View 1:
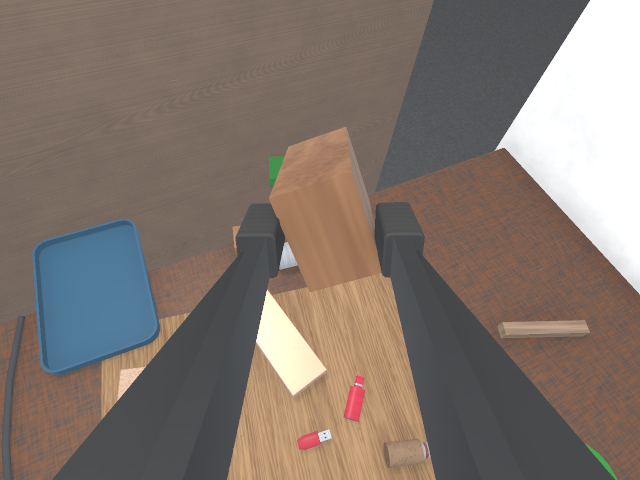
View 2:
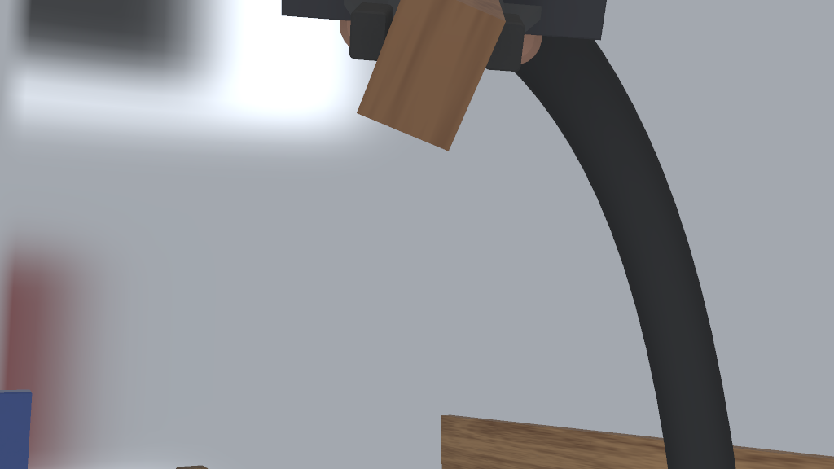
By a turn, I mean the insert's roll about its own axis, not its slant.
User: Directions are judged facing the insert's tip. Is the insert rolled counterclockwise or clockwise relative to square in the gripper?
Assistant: Clockwise
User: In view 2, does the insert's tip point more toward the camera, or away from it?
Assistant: Toward
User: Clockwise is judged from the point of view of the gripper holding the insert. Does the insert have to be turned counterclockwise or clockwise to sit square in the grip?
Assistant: Clockwise
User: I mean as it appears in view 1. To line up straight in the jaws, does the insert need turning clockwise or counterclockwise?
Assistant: Clockwise
